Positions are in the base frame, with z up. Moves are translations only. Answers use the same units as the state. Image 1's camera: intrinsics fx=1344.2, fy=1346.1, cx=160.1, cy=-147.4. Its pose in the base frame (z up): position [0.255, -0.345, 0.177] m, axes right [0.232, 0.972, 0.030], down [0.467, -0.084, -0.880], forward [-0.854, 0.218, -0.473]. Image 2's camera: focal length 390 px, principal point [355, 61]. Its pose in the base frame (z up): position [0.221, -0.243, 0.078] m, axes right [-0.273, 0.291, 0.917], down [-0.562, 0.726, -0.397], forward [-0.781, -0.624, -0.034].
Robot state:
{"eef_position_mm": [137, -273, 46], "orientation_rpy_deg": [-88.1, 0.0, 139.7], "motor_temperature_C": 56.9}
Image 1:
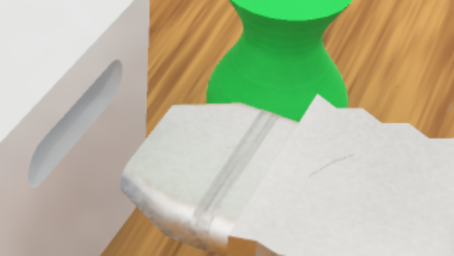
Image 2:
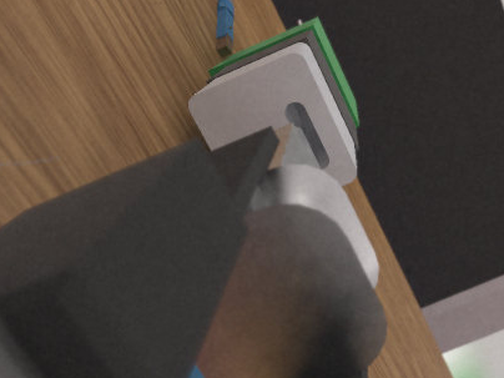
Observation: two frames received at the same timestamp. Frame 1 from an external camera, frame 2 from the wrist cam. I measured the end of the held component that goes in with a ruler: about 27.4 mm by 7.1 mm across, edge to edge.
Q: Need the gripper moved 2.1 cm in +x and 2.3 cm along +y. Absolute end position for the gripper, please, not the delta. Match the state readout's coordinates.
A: [158, -250, 46]

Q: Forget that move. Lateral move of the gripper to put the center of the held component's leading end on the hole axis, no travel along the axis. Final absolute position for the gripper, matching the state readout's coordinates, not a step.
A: [137, -273, 46]
